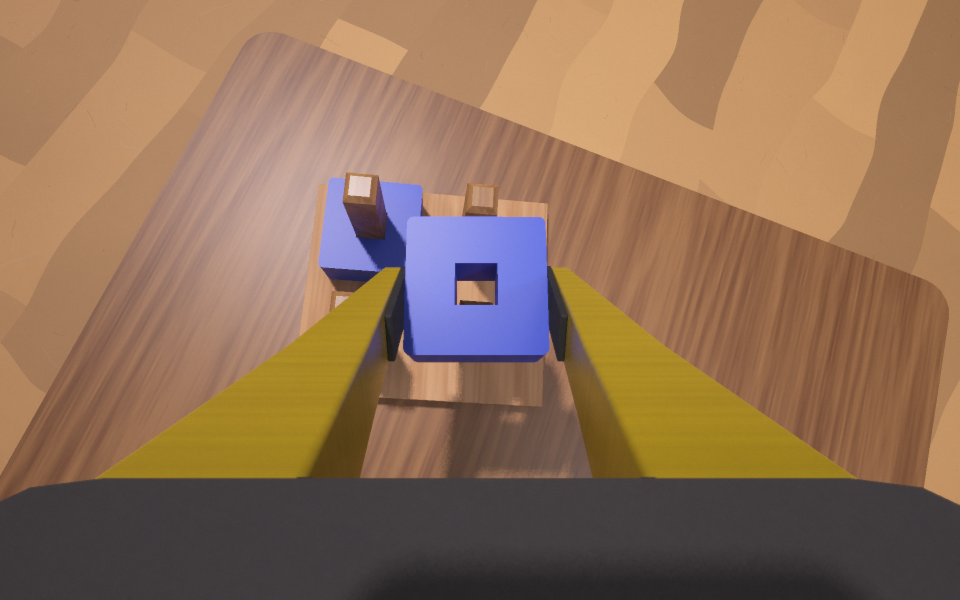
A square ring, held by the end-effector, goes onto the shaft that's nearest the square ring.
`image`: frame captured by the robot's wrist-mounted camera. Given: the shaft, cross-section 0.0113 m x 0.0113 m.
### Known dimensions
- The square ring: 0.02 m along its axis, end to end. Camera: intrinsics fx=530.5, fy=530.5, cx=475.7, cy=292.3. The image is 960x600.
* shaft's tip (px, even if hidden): [476, 316]
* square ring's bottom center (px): [476, 299]
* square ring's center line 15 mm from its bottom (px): [476, 288]
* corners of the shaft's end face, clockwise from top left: [465, 305], [487, 306], [486, 328], [464, 326]
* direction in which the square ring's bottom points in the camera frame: [0.00, 0.23, 0.97]
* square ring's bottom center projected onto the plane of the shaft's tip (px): [473, 306]
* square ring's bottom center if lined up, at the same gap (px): [479, 310]

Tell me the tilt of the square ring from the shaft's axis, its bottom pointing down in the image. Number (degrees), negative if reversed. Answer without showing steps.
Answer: 0

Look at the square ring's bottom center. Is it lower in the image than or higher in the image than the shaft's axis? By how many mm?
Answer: 3.5 mm higher

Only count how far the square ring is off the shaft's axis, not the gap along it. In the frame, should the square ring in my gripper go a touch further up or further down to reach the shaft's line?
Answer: down

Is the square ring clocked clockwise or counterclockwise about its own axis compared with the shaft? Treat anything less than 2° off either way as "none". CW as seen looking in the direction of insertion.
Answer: counterclockwise

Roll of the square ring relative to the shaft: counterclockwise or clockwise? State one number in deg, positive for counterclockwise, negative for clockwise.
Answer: 3

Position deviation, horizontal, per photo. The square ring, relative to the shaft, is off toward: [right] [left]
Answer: Left
